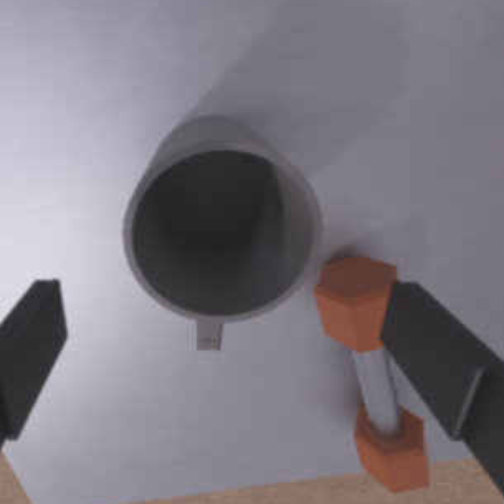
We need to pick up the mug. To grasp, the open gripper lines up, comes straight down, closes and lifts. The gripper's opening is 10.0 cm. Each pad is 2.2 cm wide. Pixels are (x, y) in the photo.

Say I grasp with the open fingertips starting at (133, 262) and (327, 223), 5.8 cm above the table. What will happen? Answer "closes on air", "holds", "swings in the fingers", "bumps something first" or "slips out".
holds
